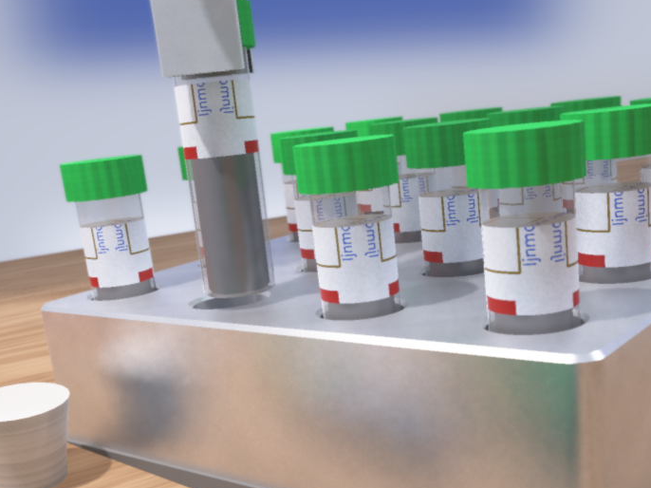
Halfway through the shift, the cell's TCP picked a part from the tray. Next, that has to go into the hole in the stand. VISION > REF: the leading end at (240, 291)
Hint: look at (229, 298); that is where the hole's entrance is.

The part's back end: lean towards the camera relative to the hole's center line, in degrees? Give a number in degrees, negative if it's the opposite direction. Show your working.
If it were straight, the part would be seen about 79° from end-on
It's seen about 80° from end-on
Its back end leans 80 - 79 = 1° further from the camera, so its leading end points nearer to the camera
Final answer: -1
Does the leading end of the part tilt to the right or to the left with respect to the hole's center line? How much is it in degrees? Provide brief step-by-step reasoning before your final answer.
Leading end at (240, 291)
50 mm back along its center line: (217, 118)
If it were straight, that would be at (215, 118)
The difference has a component of 1.9 px to the right
At about 3.55 px/mm, that's 1.9 / 3.55 = 0.5 mm
Its back end leans asin(0.5 / 50) = 1° that way, so its leading end points to the left
Final answer: Left, 1°
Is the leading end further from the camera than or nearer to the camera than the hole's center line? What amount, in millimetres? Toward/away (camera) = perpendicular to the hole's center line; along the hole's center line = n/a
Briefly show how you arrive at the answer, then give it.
Leading end at (240, 291), hole at (229, 298)
Gap along the axis ≈ 3.6 mm
Pushed straight in, it lands at (242, 302)
Its miss has a component of 5.6 px nearer to the camera
Scale that way ≈ 0.67 px/mm
Offset = 5.6 / 0.67 = 8.4 mm
Final answer: Nearer, 8.4 mm
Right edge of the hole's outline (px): (266, 293)
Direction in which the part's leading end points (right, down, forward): [0.10, 0.97, 0.23]
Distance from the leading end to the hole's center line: 9.0 mm
